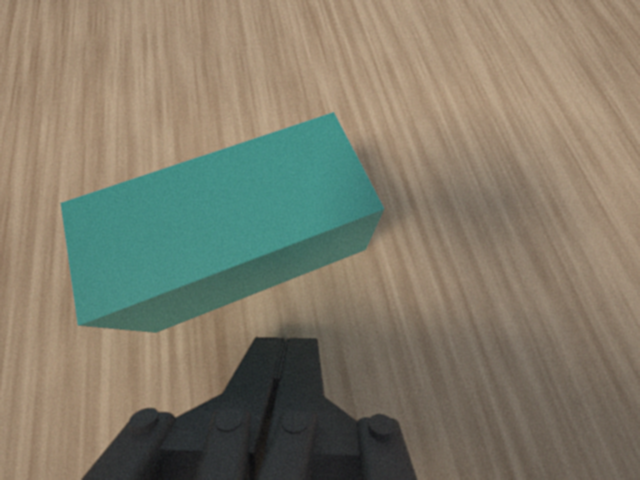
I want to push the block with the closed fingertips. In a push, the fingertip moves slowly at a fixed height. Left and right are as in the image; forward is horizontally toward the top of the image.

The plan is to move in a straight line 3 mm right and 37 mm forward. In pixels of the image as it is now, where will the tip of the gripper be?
(299, 235)

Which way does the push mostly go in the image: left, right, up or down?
up

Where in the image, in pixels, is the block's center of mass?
(238, 230)

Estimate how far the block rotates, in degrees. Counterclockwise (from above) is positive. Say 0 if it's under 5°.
26
